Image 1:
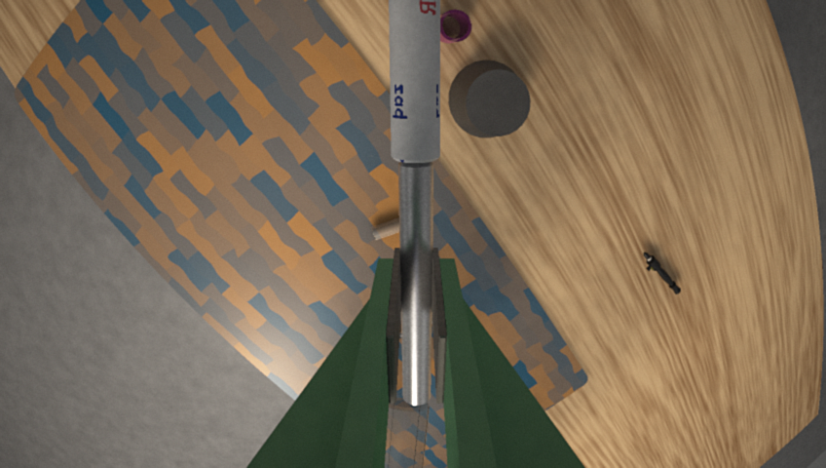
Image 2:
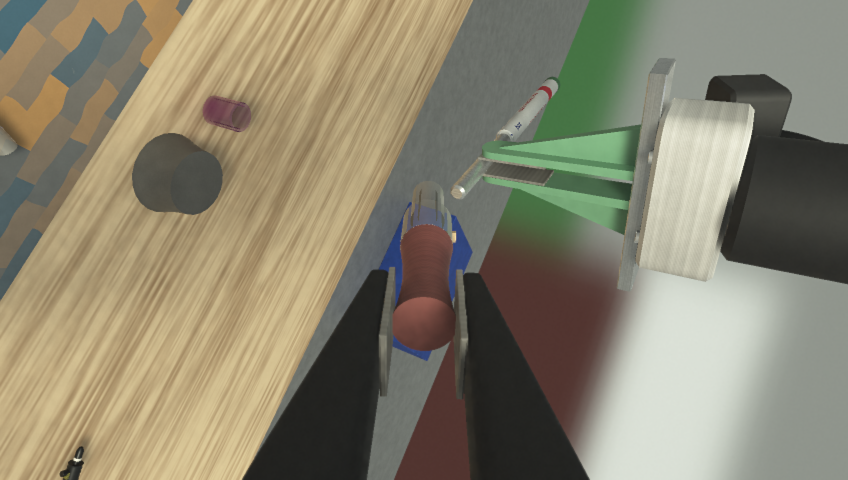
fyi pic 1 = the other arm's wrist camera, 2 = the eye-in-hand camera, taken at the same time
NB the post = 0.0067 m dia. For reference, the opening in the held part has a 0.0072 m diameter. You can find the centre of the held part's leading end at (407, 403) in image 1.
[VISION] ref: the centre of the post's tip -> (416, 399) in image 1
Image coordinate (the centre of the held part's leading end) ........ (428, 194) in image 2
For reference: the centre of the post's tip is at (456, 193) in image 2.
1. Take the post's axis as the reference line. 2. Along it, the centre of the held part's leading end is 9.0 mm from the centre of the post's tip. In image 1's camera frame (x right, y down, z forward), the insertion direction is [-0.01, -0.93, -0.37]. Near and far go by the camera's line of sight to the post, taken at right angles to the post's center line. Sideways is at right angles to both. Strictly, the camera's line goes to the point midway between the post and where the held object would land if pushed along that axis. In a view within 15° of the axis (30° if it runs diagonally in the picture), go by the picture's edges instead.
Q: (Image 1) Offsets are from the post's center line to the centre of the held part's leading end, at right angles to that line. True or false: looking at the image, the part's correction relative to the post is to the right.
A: True
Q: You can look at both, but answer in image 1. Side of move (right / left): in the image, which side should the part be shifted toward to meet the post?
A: Right
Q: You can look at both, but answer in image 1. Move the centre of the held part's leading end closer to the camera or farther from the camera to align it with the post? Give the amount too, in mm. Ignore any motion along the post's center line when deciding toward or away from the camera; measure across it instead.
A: closer, 8.3 mm
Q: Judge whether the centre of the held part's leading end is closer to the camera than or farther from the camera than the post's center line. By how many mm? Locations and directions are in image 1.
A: farther, 8.3 mm
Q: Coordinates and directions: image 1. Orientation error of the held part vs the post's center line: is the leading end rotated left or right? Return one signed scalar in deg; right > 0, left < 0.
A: 6
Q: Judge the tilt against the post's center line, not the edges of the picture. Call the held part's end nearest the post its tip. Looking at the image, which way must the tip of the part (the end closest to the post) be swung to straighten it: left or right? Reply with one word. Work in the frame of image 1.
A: left
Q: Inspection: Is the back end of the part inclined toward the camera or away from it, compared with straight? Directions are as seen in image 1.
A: The back end is inclined 26° toward the camera.
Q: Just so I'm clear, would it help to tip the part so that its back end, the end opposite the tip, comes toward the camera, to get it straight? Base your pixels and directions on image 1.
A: No
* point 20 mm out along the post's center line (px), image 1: (416, 452)
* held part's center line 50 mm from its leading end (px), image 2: (426, 257)
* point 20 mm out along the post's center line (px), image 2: (435, 217)
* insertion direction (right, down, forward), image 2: [0.44, -0.52, 0.73]
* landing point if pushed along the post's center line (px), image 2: (438, 184)
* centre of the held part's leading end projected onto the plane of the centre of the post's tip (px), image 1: (406, 378)
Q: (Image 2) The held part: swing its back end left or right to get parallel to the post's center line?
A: left
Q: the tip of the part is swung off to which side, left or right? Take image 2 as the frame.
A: left
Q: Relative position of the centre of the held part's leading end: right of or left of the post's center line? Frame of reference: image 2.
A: left
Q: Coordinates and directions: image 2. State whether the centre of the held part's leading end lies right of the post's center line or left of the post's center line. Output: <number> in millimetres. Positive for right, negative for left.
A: -8.0
